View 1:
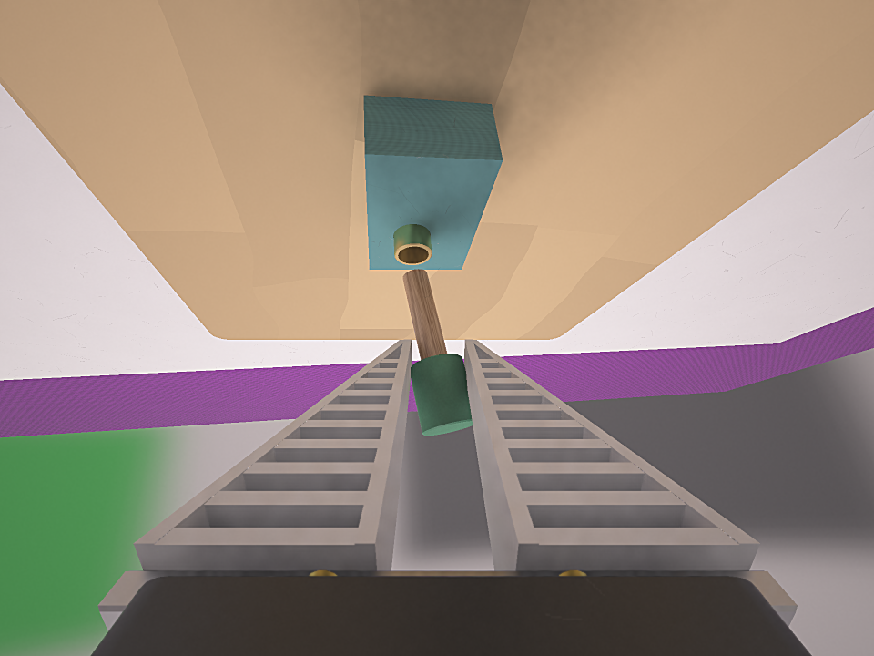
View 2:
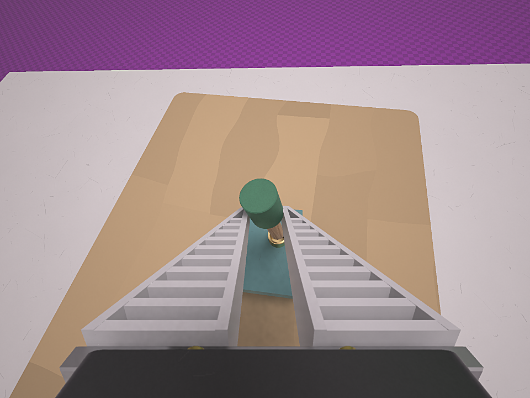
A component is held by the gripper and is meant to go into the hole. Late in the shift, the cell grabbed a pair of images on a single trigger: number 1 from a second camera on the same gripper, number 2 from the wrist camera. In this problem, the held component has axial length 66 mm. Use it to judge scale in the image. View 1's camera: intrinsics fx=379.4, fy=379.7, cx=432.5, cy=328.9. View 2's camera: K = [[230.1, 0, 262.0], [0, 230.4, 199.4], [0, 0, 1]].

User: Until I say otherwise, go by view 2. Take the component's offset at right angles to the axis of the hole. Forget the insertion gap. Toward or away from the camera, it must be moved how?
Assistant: Away from the camera

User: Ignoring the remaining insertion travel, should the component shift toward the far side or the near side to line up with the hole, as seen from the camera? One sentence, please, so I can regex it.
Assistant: It should shift toward the far side.

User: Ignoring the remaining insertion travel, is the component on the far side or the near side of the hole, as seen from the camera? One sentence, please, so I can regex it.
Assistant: It is on the near side.

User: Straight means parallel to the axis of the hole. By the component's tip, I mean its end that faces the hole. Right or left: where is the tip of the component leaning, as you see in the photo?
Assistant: right
